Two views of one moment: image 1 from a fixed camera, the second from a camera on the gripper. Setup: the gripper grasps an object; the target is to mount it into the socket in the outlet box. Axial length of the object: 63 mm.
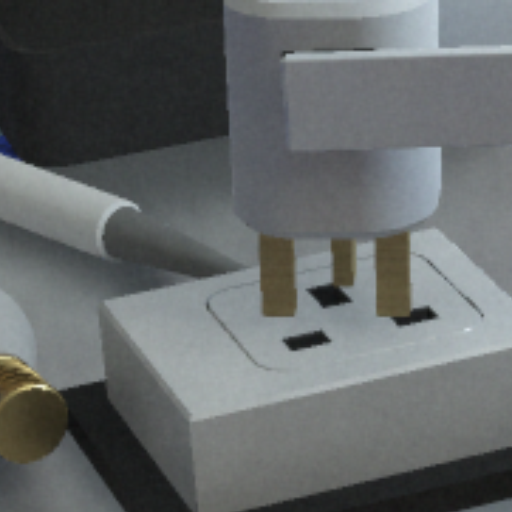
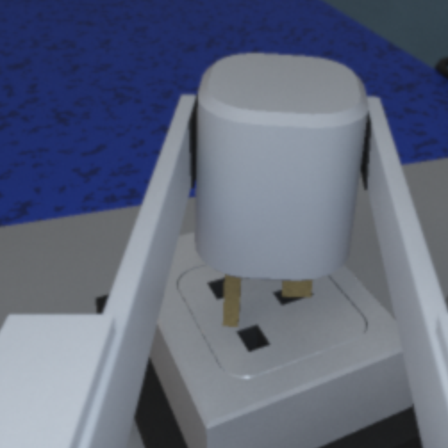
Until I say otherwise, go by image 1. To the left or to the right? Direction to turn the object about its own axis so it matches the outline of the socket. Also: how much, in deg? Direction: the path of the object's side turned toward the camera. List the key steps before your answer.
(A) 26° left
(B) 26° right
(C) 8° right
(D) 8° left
Across its tip, its midline runs from (268, 294) to (414, 295)
Matched to the socket, that would run from (272, 307) to (409, 283)
So it's rolled about 26° to the left
Answer: B
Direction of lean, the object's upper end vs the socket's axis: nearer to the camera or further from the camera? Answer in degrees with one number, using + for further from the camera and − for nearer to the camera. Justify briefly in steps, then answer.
Tip at (341, 295)
50 mm back along its center line: (332, 44)
If it were straight, that would be at (323, 49)
The difference has a component of 4.7 px further from the camera
At about 1.93 px/mm, that's 4.7 / 1.93 = 2.4 mm
Its upper end leans asin(2.4 / 50) = 3° that way, so its tip points nearer to the camera
Answer: 3
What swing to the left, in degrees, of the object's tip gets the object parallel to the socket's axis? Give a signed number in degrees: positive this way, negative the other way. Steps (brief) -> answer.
Tip at (341, 295)
50 mm back along its center line: (332, 44)
If it were straight, that would be at (323, 49)
The difference has a component of 9.4 px to the right
At about 5.38 px/mm, that's 9.4 / 5.38 = 1.7 mm
Its upper end leans asin(1.7 / 50) = 2° that way, so its tip points to the left
Answer: -2
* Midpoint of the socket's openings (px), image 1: (342, 309)
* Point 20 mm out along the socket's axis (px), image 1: (335, 214)
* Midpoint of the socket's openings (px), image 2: (268, 301)
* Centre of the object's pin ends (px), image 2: (268, 292)
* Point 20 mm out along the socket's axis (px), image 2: (269, 240)
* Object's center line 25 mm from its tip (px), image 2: (274, 215)
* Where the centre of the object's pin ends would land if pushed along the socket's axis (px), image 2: (268, 301)
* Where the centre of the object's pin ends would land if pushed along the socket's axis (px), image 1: (342, 309)
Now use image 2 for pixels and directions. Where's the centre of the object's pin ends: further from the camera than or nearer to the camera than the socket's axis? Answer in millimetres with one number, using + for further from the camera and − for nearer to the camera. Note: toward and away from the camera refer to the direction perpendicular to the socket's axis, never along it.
0.0
